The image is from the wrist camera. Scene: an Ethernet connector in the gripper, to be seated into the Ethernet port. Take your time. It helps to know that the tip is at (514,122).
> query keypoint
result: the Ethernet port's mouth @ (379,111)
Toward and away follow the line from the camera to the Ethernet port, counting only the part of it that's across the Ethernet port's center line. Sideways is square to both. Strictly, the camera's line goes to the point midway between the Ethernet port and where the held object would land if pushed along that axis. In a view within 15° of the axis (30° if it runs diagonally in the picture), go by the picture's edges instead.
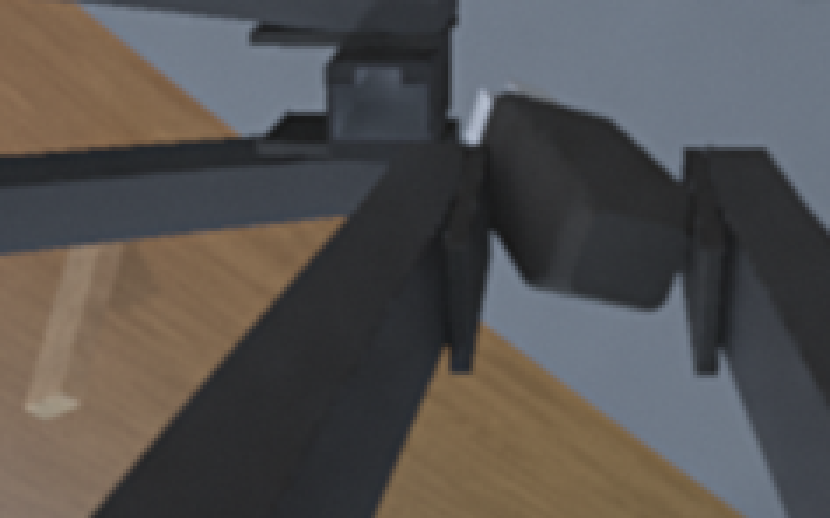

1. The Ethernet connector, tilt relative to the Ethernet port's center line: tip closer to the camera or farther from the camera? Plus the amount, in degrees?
8 degrees farther

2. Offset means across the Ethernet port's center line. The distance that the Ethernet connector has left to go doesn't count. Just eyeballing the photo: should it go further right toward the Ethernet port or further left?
It should go further left.

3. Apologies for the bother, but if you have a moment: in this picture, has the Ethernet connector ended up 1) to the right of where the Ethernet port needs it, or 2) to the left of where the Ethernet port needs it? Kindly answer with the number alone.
1

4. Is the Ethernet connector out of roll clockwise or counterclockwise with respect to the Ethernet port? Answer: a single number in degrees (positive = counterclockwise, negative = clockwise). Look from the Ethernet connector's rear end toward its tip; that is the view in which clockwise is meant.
-19

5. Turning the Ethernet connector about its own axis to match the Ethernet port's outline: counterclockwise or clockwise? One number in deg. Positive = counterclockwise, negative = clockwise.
19

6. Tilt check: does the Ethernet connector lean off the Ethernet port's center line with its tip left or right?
left

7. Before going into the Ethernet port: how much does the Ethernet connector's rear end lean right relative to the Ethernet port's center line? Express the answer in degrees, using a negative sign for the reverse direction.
15

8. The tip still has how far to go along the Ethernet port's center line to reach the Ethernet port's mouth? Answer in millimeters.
2.0 mm

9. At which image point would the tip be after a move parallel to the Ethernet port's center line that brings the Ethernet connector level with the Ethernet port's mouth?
(515,117)

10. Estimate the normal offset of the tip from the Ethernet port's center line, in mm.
18.4
